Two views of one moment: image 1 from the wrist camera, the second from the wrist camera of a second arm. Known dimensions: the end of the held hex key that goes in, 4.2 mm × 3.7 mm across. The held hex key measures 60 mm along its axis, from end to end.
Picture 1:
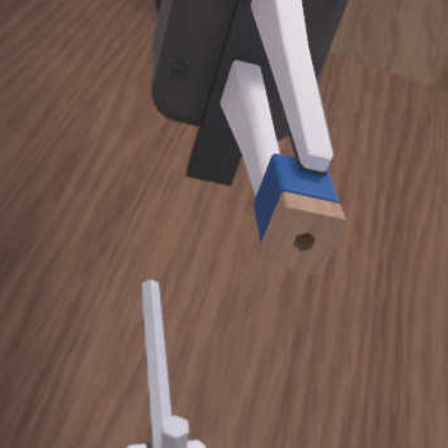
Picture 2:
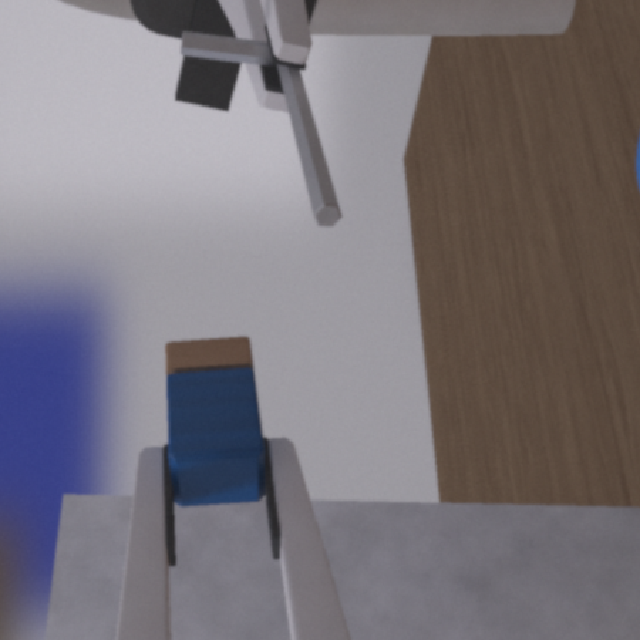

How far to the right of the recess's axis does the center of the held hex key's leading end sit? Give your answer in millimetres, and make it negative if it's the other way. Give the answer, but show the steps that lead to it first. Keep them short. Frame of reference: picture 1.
Tip at x=150, y=286, recess at x=304, y=242
Gap along the axis ≈ 0.3 mm
Pushed straight in, it lands at x=150, y=285
Its miss has a component of 158.0 px left
Scale that way ≈ 4.76 px/mm
Offset = 158.0 / 4.76 = 33.2 mm
=> -33.2
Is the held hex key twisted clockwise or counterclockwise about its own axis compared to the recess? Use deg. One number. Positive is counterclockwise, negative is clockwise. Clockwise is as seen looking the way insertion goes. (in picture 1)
+12
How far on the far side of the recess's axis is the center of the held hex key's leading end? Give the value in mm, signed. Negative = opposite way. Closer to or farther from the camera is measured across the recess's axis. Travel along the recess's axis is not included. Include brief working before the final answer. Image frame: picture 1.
Picture 1: tip at x=150, y=286, recess at x=304, y=242
Picture 2: tip at x=328, y=216, recess at x=209, y=367
Let g be the gap along the axis, d the offset away from picture 1's camera, and s the offset to the right in picture 1
s ≈ -33.2 mm
In picture 1 it looks -0.4 mm out along the axis: 0.57 g + 0.81 d + 0.15 s = -0.4
In picture 2 it looks 19.9 mm out along the axis: 0.71 g - 0.28 d - 0.64 s = 19.9
Solving: g = 0.3 mm, d = 5.5 mm
=> +5.5
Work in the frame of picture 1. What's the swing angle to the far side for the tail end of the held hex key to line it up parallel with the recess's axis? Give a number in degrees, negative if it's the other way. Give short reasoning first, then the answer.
Tip at x=150, y=286
30 mm back along its center line: x=158, y=385
If it were straight, that would be at x=149, y=381
The difference has a component of 4.9 px to the far side
At about 3.85 px/mm, that's 4.9 / 3.85 = 1.3 mm
Its tail end leans asin(1.3 / 30) = 2° that way, so its tip points to the near side
=> -2
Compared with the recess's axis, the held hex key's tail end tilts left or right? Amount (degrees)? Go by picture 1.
right, 3°
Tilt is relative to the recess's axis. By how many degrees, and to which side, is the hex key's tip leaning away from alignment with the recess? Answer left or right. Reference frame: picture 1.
3 degrees, left
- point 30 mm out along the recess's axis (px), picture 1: x=328, y=336
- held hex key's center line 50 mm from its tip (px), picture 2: x=289, y=72
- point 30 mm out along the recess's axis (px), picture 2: x=200, y=256
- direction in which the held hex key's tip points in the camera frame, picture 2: [0.01, 0.70, -0.72]
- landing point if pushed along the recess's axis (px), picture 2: x=328, y=217
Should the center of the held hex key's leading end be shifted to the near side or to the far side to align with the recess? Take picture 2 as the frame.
far side
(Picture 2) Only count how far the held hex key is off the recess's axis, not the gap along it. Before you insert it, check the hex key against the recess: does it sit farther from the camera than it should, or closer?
Closer
